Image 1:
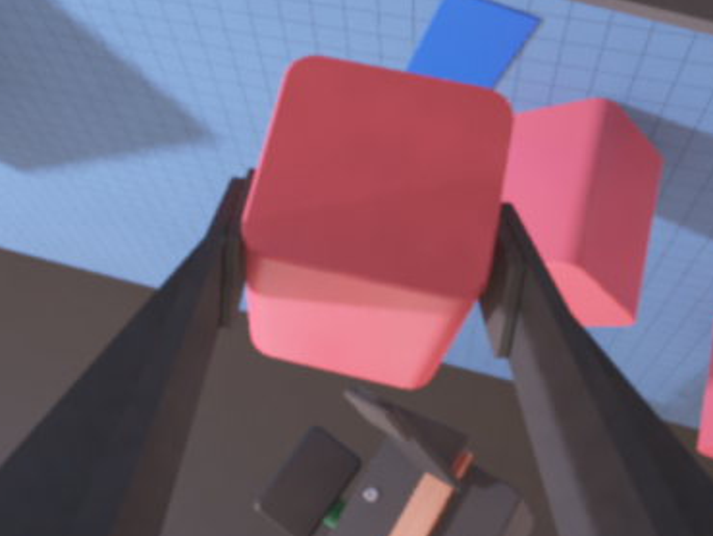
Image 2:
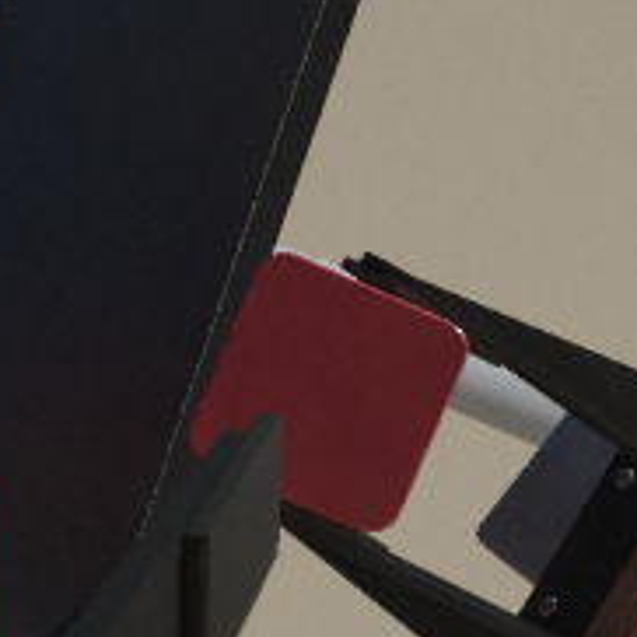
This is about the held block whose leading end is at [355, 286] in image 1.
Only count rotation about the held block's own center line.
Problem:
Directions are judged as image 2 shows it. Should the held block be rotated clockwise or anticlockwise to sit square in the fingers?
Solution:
Clockwise
